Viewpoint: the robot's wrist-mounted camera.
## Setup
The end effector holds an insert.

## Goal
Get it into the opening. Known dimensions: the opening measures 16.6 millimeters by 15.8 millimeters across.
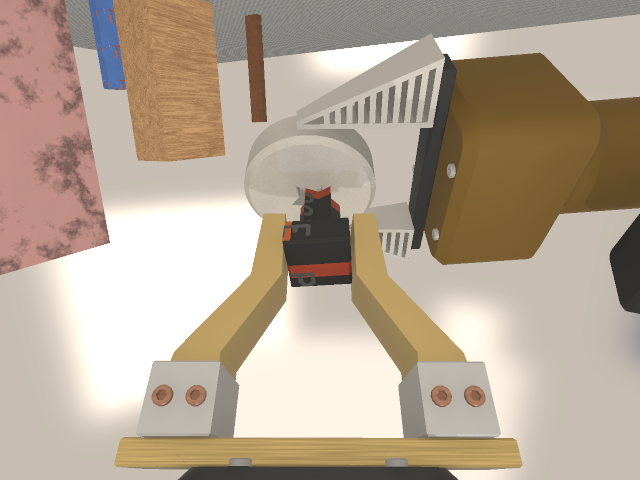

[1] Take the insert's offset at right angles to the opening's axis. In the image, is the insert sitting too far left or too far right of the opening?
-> Right

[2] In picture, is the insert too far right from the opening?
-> Yes

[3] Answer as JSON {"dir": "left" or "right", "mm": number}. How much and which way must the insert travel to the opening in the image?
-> {"dir": "left", "mm": 3.5}

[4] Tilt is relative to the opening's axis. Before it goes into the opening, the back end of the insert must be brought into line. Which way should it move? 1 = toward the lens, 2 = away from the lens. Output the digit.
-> 2

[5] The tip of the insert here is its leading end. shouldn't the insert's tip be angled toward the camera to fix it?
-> yes

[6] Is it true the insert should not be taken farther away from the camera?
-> No
